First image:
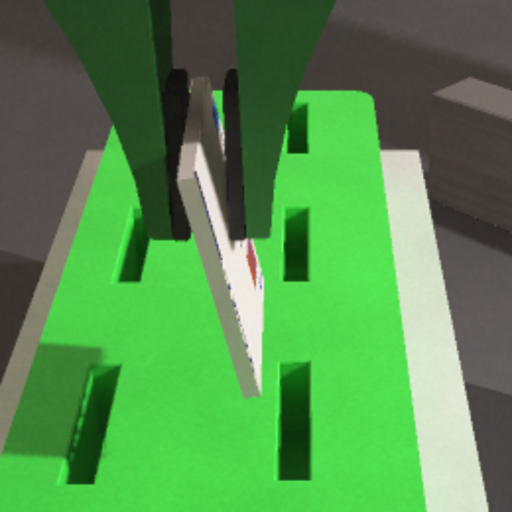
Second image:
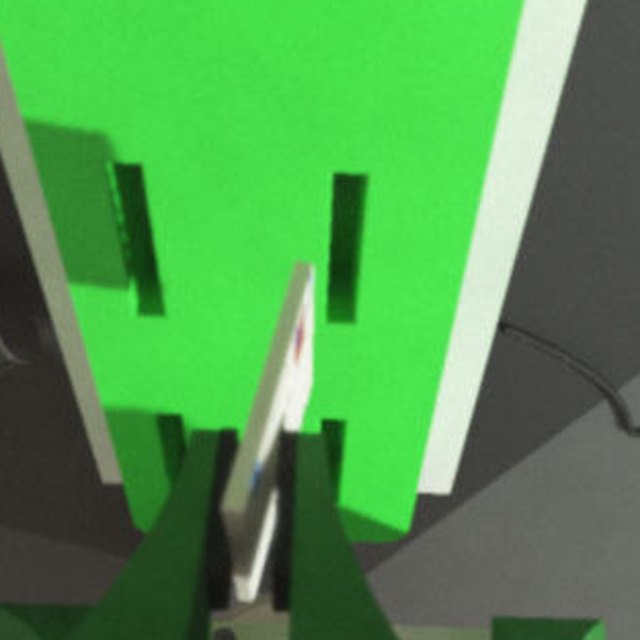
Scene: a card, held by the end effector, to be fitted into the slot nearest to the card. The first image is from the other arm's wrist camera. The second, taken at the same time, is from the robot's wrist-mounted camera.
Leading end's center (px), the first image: (254, 337)
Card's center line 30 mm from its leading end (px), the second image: (244, 544)
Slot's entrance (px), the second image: (344, 256)
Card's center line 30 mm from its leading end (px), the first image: (197, 138)
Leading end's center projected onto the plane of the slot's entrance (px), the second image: (307, 254)
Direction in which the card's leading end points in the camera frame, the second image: [0.19, -0.84, 0.50]
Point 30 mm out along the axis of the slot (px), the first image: (290, 221)
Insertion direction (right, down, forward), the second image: [0.00, -0.82, 0.58]
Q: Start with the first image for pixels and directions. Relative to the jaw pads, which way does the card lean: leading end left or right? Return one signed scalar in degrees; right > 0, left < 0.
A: +11
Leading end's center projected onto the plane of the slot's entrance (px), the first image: (257, 416)
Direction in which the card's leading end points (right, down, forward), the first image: [0.15, 0.79, 0.60]
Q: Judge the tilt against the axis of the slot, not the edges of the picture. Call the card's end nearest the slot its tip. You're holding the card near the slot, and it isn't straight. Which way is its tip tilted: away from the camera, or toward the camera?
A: away
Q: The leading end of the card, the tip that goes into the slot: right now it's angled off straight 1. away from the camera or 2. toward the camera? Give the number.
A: 1
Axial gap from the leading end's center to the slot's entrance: 13.0 mm
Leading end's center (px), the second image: (304, 327)
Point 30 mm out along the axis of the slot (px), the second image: (343, 439)
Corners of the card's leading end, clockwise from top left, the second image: (295, 259), (314, 262), (311, 383), (296, 380)
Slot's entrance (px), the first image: (293, 416)
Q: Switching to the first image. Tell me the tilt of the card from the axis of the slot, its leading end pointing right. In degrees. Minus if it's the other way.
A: +11
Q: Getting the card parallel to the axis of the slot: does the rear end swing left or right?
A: Right
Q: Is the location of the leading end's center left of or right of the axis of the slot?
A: Left
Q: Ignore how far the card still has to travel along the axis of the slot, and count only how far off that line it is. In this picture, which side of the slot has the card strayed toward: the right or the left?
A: It has strayed toward the left.
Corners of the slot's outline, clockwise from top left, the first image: (279, 361), (309, 361), (310, 478), (276, 479)
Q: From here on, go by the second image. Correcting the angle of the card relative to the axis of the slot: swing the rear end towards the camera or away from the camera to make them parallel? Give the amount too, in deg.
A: Towards, 5°
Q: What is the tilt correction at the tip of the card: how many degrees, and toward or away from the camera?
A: 5° away from the camera
